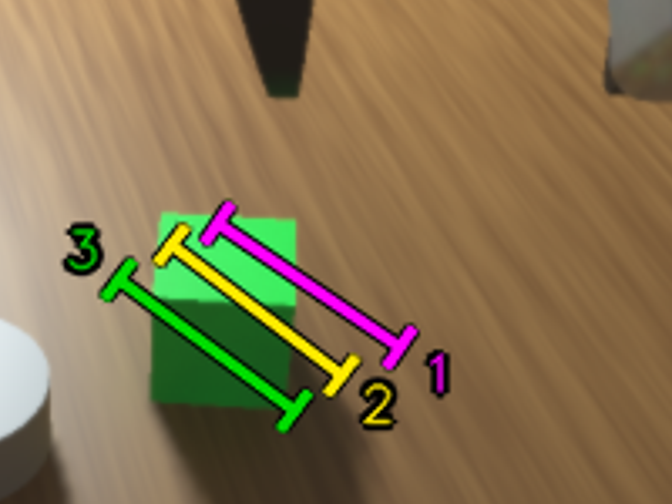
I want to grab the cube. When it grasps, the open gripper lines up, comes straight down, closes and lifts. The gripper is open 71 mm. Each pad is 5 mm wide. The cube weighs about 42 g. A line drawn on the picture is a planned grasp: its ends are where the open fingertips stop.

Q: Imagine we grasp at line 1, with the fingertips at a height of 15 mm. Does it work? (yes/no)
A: no
